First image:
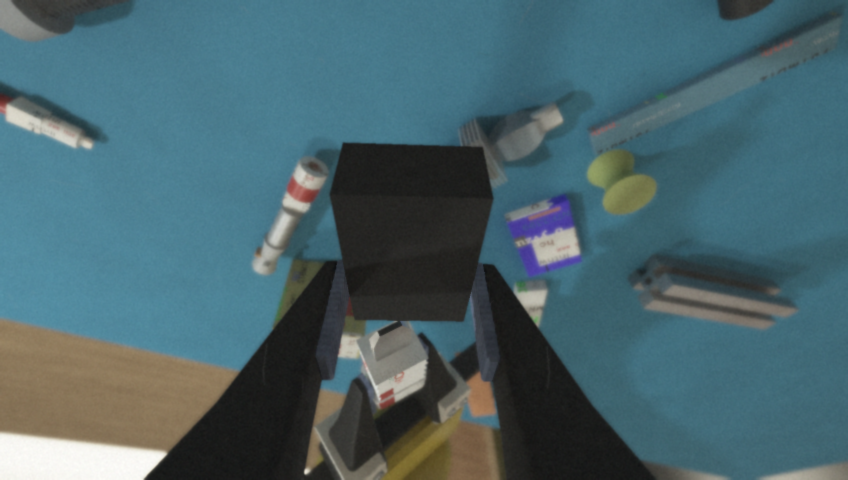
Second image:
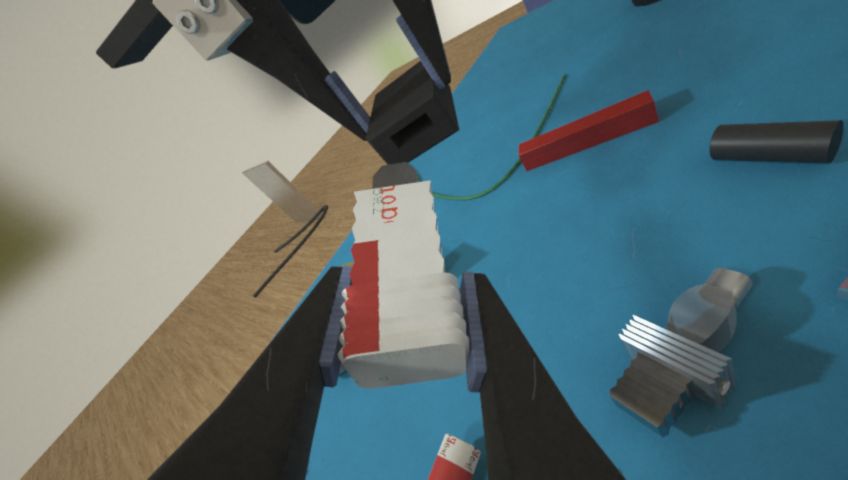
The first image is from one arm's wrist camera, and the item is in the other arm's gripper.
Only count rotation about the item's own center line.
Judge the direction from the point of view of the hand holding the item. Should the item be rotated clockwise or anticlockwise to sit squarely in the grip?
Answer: Clockwise

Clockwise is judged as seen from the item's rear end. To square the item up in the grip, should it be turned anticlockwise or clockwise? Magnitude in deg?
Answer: Clockwise, 10°

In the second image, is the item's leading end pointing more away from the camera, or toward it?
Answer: Away

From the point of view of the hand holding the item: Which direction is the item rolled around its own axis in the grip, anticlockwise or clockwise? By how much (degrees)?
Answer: Anticlockwise, 10°

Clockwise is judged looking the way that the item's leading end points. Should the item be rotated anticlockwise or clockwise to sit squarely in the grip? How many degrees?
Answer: Clockwise, 10°
